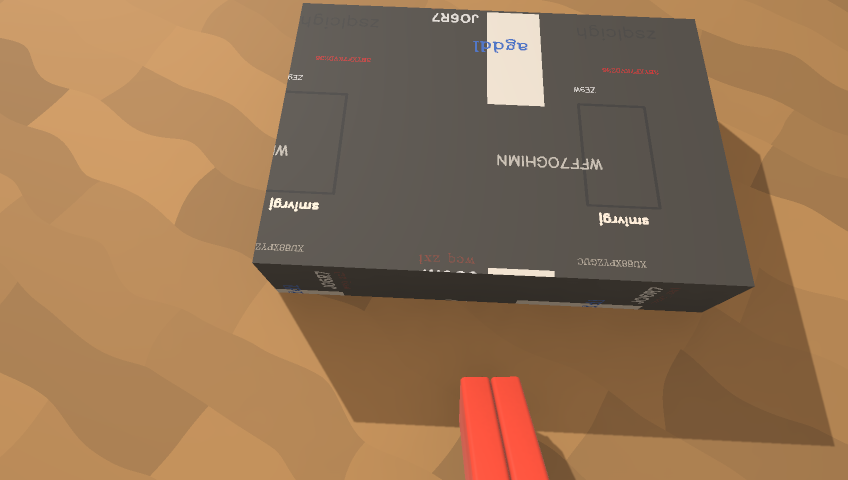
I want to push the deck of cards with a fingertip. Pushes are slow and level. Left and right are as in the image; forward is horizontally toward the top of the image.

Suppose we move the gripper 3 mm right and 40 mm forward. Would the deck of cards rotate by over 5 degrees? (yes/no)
no
